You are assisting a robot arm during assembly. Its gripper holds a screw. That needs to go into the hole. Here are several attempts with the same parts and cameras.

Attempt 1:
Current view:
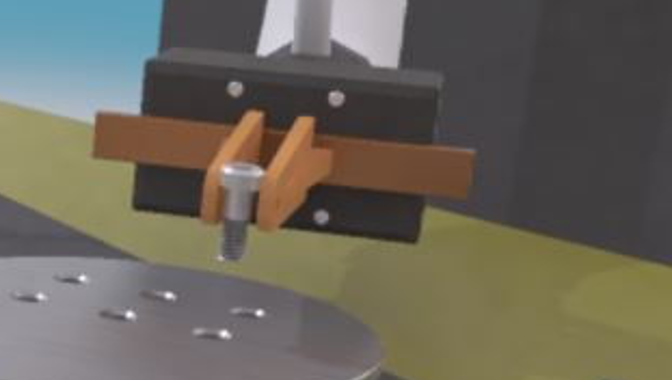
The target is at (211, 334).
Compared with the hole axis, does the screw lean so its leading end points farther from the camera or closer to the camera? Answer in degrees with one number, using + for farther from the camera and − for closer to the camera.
3
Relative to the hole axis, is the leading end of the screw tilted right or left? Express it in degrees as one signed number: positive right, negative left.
-1

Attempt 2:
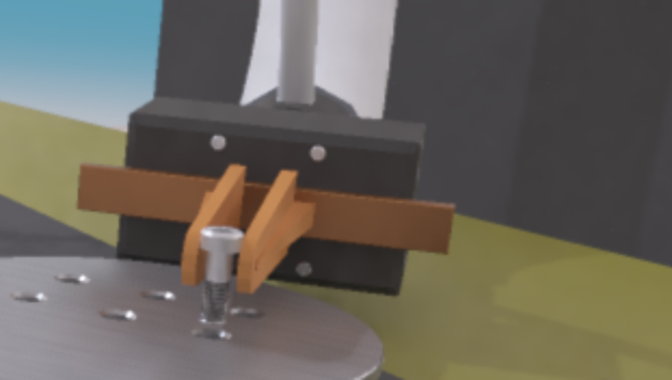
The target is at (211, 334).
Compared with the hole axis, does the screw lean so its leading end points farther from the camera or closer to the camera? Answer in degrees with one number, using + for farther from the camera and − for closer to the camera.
0
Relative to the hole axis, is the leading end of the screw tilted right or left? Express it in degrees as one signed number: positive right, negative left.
0

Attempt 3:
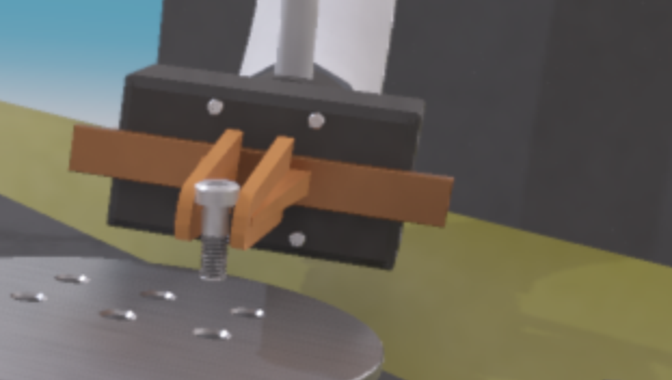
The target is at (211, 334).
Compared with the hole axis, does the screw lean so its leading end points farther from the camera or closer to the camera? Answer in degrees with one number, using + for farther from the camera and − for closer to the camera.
2
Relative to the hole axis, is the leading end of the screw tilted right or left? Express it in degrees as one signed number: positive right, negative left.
3

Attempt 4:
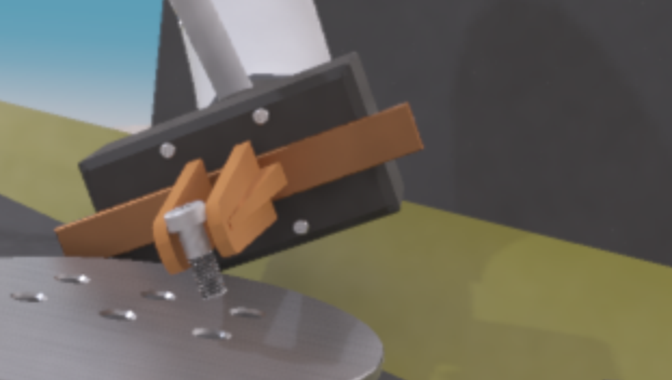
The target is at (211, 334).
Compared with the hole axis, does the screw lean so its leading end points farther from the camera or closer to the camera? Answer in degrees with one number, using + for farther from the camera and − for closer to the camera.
-4
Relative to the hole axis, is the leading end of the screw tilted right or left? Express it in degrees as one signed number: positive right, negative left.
26

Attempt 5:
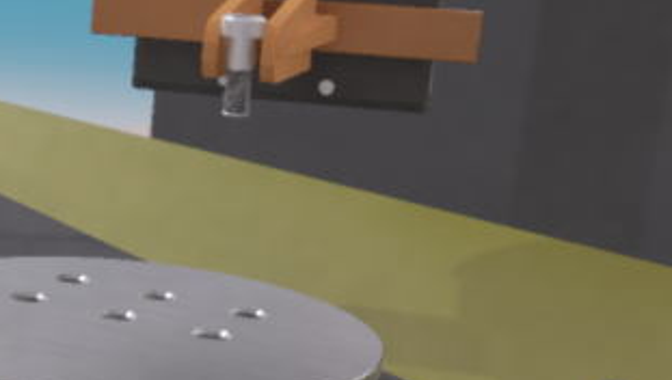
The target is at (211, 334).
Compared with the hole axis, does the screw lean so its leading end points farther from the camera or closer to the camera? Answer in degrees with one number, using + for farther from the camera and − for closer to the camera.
1
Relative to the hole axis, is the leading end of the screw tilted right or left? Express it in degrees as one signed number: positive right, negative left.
1

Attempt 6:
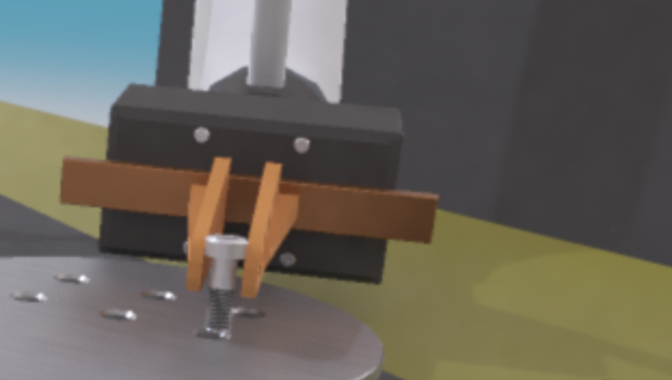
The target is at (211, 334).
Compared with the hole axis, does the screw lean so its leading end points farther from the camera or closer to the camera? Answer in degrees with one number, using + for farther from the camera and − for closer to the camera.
-4
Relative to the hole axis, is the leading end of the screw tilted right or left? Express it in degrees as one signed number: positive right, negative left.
0

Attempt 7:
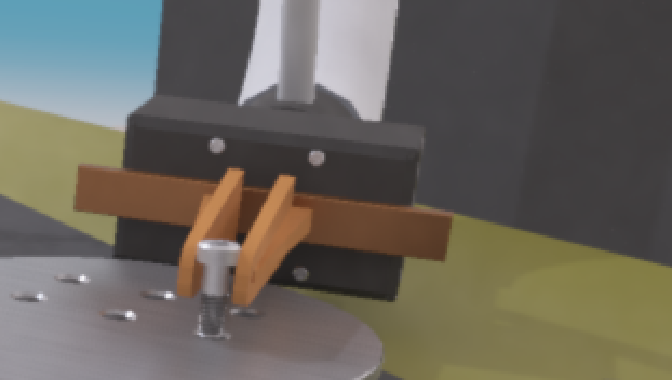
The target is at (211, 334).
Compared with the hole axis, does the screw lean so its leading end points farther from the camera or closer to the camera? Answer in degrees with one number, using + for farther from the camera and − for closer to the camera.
-1
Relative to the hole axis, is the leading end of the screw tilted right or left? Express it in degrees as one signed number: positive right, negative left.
1

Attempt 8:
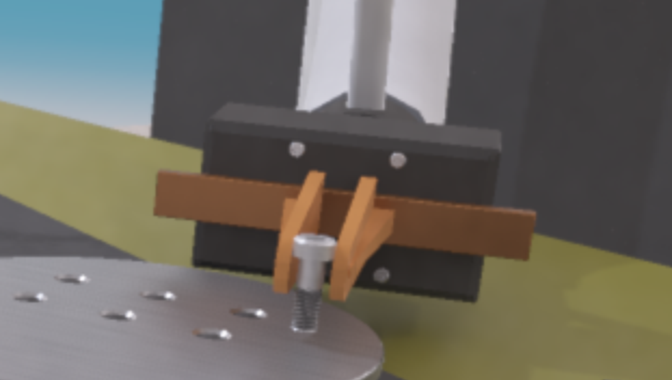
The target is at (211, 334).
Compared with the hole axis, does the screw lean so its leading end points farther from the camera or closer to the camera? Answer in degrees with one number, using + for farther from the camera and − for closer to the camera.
-1
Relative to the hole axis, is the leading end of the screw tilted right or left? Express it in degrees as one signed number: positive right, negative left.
0
